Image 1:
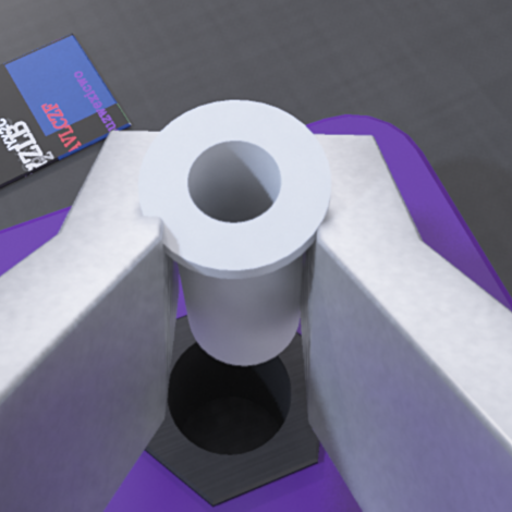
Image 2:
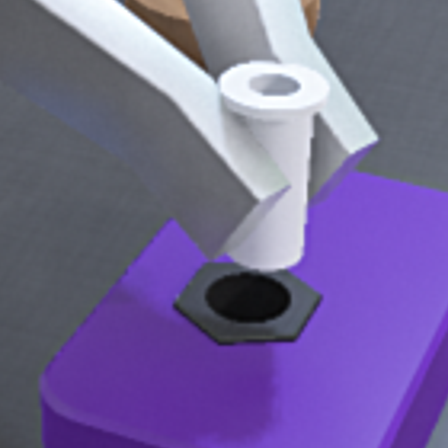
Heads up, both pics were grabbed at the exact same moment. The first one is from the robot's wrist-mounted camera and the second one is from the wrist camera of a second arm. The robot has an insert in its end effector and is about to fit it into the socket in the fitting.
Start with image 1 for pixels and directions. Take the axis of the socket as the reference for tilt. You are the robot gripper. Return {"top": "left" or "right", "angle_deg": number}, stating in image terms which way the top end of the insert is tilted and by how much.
{"top": "left", "angle_deg": 1.7}
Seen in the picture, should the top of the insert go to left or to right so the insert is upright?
right
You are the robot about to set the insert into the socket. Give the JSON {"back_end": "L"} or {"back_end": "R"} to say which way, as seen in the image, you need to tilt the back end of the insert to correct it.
{"back_end": "R"}
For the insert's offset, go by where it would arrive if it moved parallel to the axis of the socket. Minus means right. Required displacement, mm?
2 mm
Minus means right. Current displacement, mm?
-2 mm
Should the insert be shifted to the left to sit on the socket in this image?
Yes
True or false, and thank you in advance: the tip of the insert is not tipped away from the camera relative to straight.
False
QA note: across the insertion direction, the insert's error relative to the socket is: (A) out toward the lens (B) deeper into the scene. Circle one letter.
B
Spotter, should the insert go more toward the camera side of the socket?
Yes
